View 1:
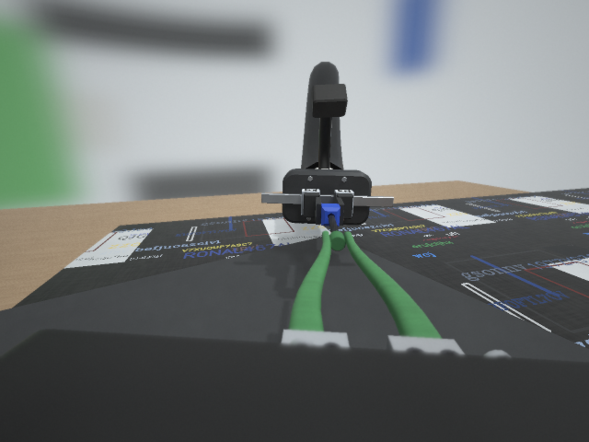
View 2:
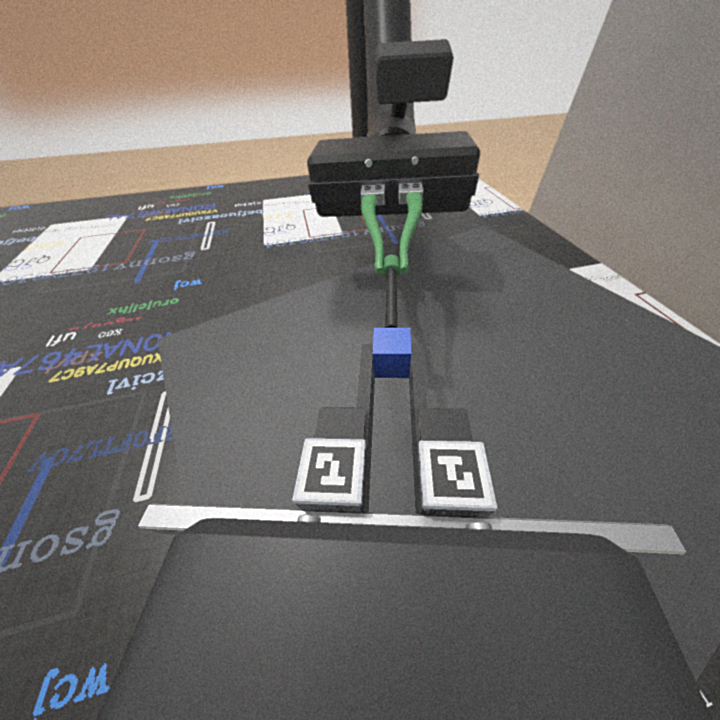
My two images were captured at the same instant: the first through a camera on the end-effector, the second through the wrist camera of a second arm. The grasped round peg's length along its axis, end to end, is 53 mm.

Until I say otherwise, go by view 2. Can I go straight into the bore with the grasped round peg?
Yes. It's lined up and straight, so slide it straight in.
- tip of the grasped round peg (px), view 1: [331, 218]
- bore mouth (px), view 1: [331, 217]
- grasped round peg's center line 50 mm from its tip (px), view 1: [337, 241]
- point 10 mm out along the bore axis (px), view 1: [332, 220]
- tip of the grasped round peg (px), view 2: [391, 329]
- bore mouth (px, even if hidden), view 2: [391, 336]
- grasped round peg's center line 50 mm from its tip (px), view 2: [391, 265]
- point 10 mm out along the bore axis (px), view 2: [391, 320]
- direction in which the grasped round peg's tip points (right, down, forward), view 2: [-0.05, 0.77, -0.64]
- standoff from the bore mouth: 4.2 mm
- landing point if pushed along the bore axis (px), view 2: [391, 336]
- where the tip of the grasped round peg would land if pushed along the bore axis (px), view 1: [331, 216]
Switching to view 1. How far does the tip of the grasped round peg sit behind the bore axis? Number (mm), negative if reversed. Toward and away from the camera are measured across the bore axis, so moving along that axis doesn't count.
-0.1
